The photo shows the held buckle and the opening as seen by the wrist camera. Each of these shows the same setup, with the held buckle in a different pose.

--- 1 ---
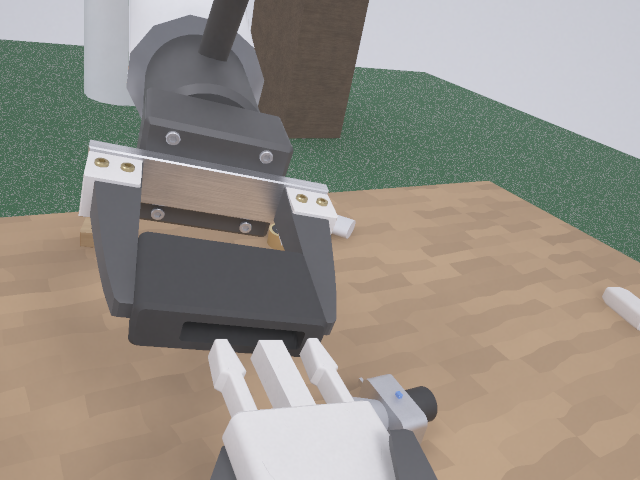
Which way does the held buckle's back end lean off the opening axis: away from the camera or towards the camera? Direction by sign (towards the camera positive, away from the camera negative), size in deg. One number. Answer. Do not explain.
-5
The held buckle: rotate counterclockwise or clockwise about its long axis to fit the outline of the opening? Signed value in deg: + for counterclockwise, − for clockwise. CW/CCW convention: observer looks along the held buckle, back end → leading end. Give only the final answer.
6
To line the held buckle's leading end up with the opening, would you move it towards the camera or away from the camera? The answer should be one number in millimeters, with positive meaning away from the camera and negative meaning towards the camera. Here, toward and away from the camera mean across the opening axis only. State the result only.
3
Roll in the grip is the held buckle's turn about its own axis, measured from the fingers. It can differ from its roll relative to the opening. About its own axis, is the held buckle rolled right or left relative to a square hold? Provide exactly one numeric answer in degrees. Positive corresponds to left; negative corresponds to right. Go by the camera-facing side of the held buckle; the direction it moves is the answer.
-28
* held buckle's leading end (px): x=265, y=347
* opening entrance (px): x=244, y=336
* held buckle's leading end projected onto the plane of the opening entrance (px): x=260, y=323

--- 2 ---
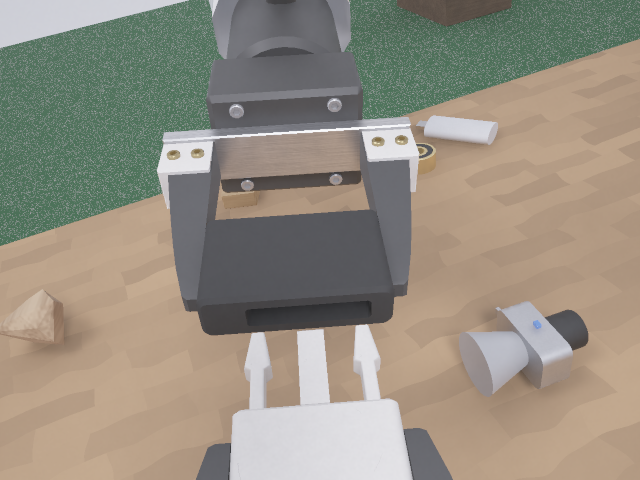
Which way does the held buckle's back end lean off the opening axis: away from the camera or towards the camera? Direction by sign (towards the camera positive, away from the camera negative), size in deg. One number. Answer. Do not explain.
0
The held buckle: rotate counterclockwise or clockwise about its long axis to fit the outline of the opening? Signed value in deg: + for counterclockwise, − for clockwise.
0
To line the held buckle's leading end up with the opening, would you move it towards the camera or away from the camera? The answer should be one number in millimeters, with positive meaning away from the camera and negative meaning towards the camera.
0
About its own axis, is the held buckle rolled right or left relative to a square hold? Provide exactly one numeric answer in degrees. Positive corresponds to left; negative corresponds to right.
0
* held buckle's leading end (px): x=310, y=336
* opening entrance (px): x=309, y=313
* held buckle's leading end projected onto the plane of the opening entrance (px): x=309, y=313

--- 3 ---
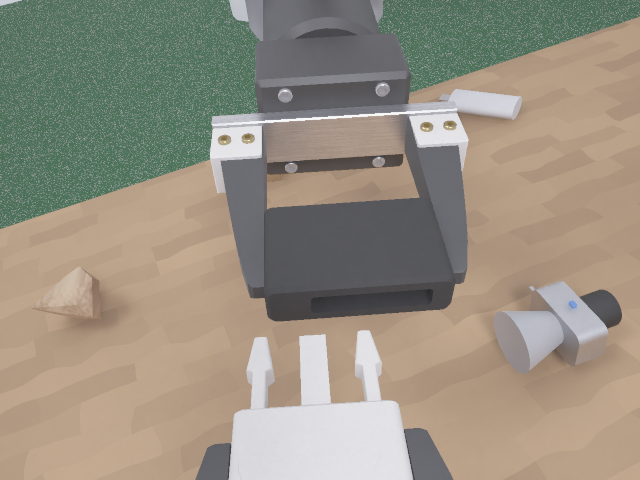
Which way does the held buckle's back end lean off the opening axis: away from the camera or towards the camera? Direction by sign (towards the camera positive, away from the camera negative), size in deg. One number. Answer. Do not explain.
8
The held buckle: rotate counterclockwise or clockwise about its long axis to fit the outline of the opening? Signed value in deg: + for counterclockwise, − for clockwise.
0
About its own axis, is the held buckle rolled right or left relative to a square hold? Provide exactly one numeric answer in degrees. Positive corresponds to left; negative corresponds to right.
0
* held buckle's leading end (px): x=312, y=342
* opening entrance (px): x=372, y=301
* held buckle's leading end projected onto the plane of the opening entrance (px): x=310, y=304

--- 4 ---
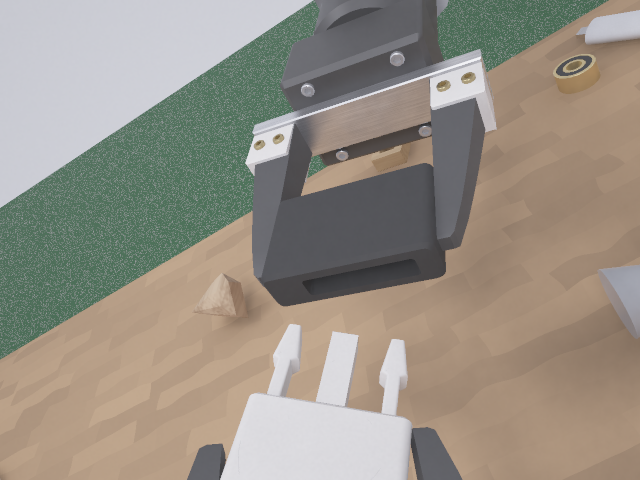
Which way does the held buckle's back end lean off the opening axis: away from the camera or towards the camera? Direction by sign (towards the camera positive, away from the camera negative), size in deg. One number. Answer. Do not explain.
7
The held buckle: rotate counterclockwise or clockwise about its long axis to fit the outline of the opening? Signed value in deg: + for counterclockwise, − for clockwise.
23
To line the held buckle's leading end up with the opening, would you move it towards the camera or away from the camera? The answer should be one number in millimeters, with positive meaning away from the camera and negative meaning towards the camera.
-2
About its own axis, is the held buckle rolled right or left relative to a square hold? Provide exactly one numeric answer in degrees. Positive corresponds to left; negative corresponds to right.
-1
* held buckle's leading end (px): x=345, y=340
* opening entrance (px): x=359, y=278
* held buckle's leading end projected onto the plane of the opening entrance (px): x=352, y=281

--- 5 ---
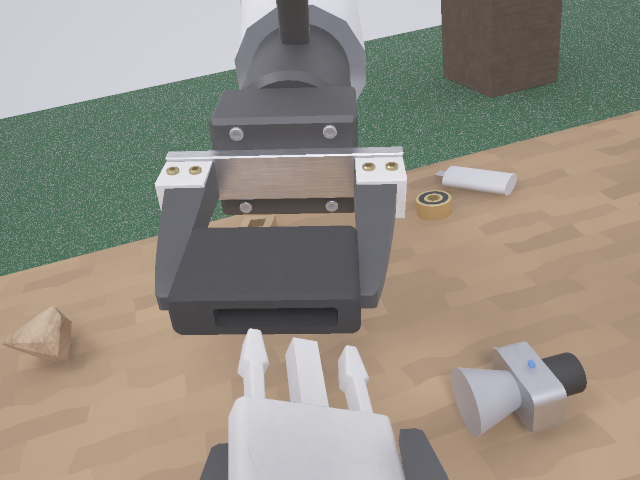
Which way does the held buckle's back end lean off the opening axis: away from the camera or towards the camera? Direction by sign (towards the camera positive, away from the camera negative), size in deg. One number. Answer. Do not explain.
1
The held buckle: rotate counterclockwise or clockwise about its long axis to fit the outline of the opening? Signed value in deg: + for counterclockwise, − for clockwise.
23
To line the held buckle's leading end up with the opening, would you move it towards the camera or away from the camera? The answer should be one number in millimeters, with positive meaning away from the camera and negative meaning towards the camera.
-1
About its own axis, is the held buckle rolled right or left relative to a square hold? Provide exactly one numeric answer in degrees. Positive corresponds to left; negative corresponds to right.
-23
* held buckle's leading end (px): x=300, y=346
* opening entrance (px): x=275, y=317
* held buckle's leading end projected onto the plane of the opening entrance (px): x=302, y=324
